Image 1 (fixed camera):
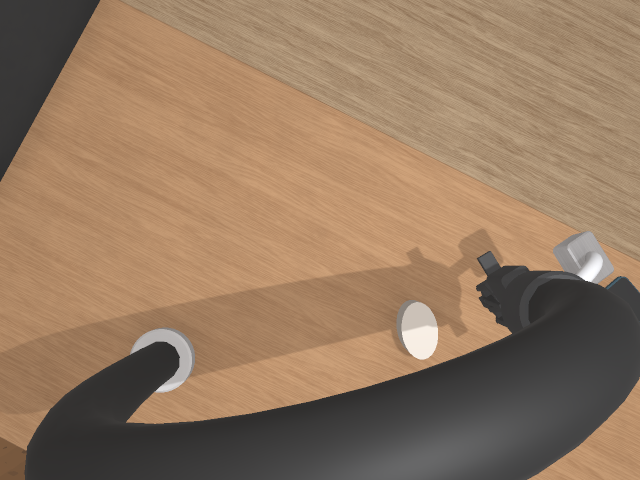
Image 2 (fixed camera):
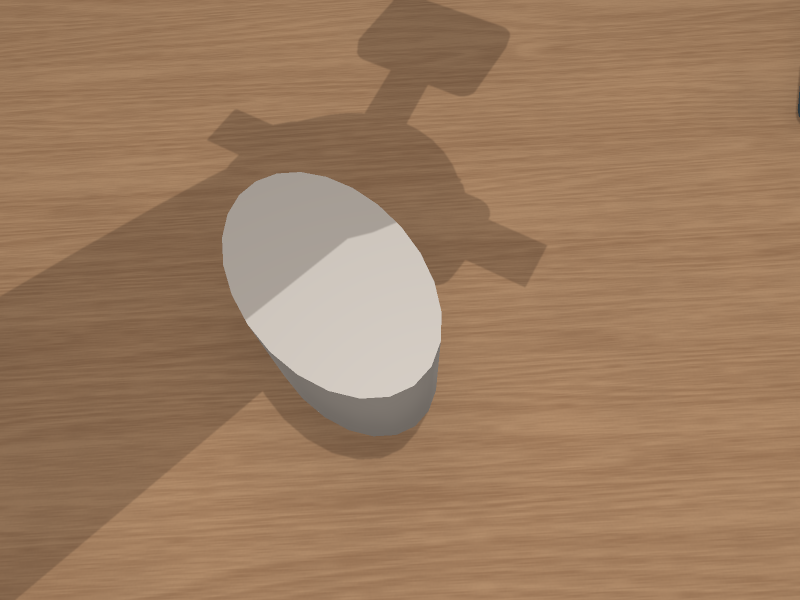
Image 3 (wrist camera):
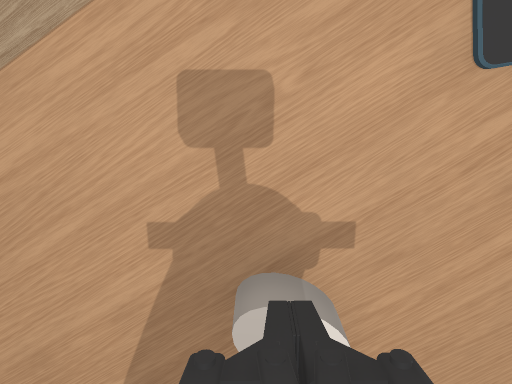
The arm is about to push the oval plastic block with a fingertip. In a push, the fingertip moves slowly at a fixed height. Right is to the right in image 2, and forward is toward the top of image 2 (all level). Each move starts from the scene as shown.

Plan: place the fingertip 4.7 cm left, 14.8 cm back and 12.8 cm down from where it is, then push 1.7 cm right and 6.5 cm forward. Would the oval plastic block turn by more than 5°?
No.

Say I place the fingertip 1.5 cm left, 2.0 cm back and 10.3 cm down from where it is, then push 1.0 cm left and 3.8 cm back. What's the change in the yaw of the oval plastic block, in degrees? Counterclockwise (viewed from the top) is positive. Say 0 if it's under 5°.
0

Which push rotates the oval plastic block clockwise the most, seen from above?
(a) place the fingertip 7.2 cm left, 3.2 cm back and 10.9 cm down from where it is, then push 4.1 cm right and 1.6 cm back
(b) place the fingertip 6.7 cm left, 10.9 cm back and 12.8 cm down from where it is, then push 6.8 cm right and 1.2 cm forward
(a)
